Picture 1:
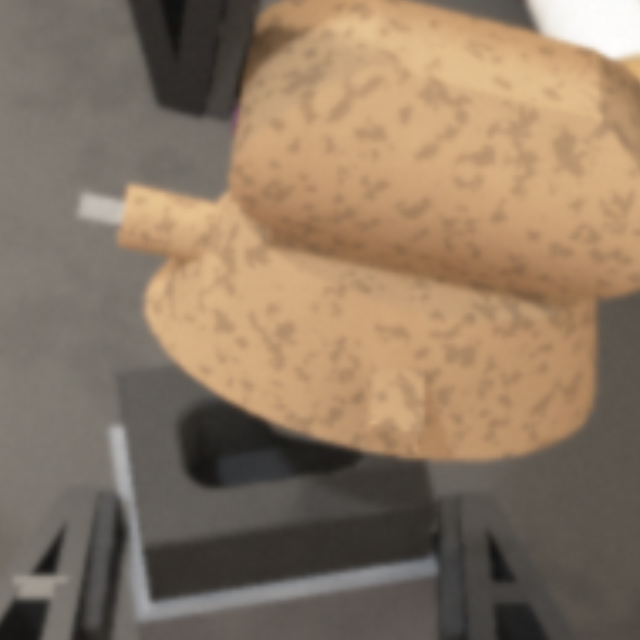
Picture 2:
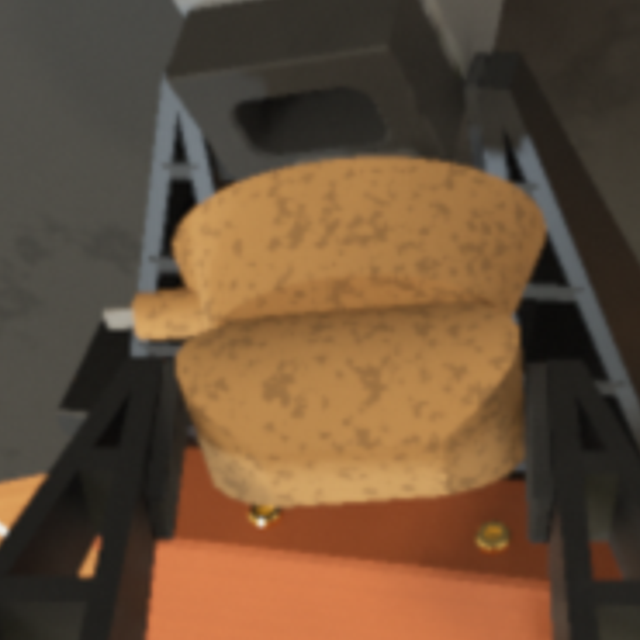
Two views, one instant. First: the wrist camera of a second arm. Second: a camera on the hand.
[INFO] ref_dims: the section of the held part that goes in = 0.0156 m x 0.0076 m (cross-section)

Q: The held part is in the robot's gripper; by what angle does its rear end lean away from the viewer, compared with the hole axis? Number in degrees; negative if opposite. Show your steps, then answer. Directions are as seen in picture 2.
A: If it were straight, the held part would be seen about 52° from end-on
It's seen about 43° from end-on
Its rear end leans 52 - 43 = 9° toward the viewer, so its tip points away from the viewer
Answer: -9

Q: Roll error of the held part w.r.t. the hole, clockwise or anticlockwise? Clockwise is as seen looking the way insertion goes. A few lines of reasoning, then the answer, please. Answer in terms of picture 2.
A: Across its tip, its midline runs from [296, 181] to [424, 171]
Matched to the hole, that would run from [300, 193] to [420, 159]
So it's rolled about 15° clockwise
Answer: clockwise

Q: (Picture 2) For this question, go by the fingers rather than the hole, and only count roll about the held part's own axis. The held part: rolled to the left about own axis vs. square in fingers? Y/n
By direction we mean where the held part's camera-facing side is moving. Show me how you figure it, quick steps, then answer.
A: Across its tip, its midline runs from [296, 181] to [424, 171]
Square in the fingers, that would run from [295, 177] to [424, 176]
So it's rolled about 6° to the left
Answer: yes

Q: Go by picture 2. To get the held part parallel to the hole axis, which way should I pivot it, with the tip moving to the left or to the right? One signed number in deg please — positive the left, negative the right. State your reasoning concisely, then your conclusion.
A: Tip at [360, 176]
30 mm back along its center line: [357, 377]
If it were straight, that would be at [305, 397]
The difference has a component of 43.9 px to the right
At about 9.71 px/mm, that's 43.9 / 9.71 = 4.5 mm
Its rear end leans asin(4.5 / 30) = 9° that way, so its tip points to the left
Answer: -9

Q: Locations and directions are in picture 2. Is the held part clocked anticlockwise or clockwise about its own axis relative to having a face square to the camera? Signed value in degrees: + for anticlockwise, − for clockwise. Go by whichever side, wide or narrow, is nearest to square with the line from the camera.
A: 8

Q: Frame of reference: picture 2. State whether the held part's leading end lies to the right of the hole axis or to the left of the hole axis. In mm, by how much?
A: right, 7.1 mm

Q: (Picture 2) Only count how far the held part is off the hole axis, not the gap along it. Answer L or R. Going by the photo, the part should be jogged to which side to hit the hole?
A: L
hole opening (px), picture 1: [273, 434]
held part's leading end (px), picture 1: [347, 417]
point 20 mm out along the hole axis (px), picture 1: [273, 308]
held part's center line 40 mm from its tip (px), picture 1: [479, 81]
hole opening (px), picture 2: [309, 125]
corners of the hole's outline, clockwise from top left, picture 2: [224, 106], [362, 87], [394, 144], [260, 161]
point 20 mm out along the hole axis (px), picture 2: [271, 262]
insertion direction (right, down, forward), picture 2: [0.16, -0.83, 0.54]
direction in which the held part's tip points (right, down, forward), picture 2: [-0.02, -0.75, 0.66]
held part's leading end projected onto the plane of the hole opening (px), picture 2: [369, 136]
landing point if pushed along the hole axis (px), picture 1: [344, 451]

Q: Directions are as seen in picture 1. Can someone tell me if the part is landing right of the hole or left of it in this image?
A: It's landing right of it.

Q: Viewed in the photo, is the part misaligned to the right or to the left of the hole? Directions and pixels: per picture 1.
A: Right
